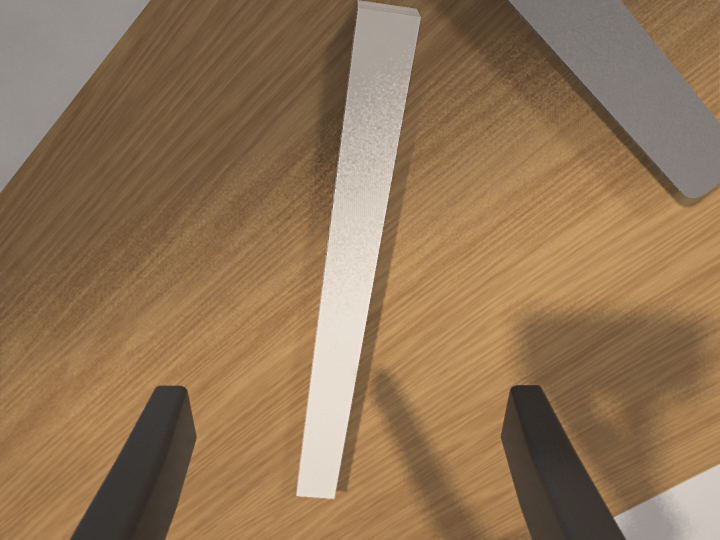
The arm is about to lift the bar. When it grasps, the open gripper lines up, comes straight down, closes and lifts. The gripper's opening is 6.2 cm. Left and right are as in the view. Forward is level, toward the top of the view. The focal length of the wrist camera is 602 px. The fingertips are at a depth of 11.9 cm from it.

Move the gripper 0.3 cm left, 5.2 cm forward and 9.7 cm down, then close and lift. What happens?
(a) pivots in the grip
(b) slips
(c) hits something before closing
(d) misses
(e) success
e

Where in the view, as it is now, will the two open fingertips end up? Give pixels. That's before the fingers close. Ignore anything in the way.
(228, 32) and (444, 33)

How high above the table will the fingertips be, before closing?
0.8 cm
